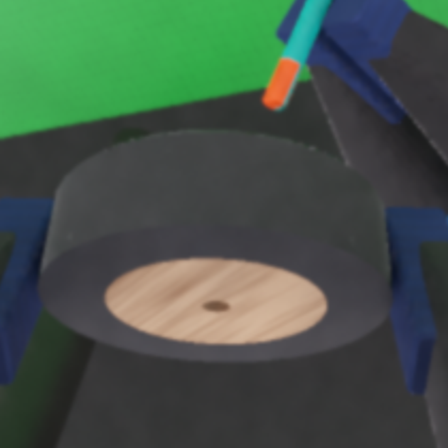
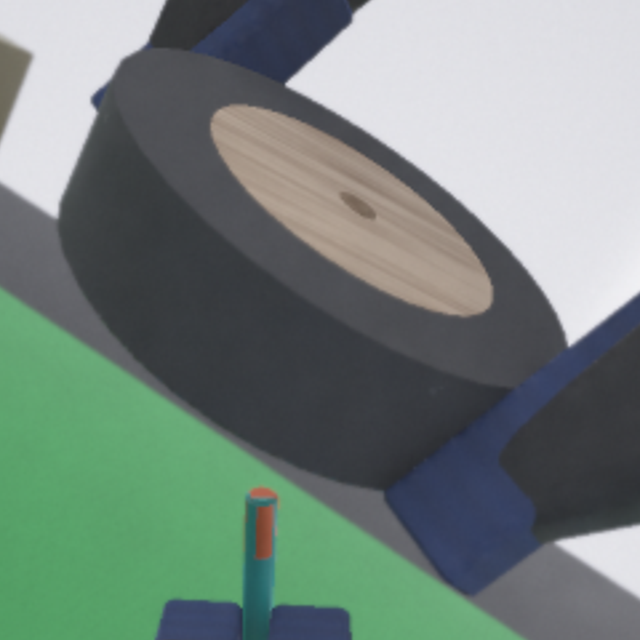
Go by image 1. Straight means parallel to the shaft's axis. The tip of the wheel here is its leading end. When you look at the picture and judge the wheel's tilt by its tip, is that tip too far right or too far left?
The tip is too far left.
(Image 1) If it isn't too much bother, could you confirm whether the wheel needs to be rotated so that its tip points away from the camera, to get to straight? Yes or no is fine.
No
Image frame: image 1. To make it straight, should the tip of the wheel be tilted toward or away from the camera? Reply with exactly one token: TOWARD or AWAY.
TOWARD
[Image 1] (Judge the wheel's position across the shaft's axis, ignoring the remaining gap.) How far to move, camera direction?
2.1 mm away from the camera.
